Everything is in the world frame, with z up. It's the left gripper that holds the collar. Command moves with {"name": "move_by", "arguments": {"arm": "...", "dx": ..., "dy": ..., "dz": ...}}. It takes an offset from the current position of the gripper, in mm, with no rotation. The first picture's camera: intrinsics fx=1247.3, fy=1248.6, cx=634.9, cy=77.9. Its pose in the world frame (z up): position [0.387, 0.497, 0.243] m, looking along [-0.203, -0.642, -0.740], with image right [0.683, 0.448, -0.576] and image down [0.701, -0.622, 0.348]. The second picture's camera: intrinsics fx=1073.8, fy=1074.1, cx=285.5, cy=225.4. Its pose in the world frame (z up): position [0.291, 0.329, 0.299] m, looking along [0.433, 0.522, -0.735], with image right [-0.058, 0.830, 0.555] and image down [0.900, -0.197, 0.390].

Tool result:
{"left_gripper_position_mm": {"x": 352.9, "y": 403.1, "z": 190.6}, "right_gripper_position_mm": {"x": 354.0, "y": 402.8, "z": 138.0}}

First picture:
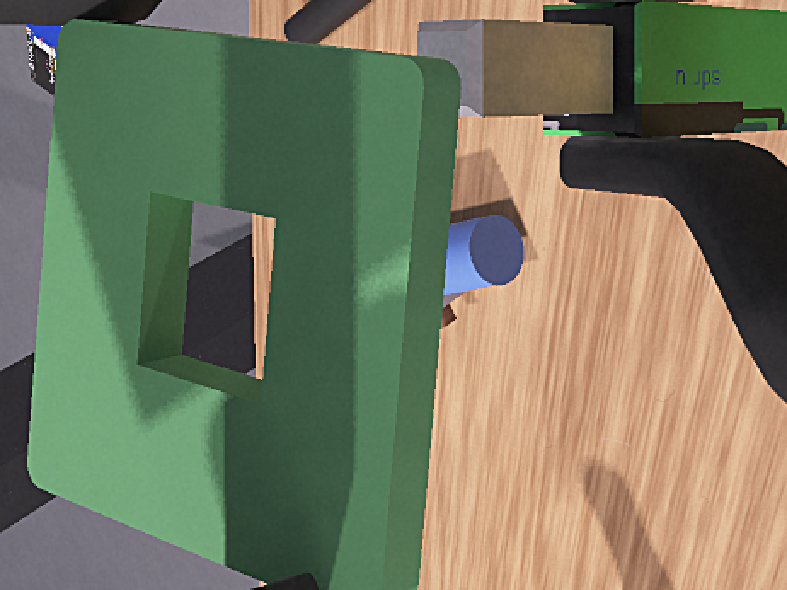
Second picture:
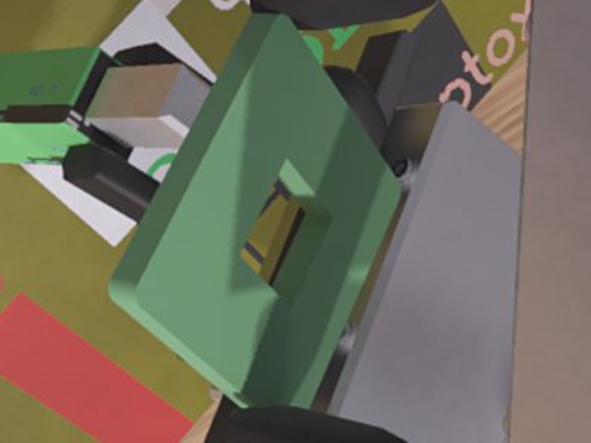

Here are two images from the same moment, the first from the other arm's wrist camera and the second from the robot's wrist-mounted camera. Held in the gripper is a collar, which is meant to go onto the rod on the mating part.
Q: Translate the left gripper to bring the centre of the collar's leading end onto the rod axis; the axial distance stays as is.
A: {"name": "move_by", "arguments": {"arm": "left", "dx": -14.4, "dy": 10.4, "dz": -6.6}}
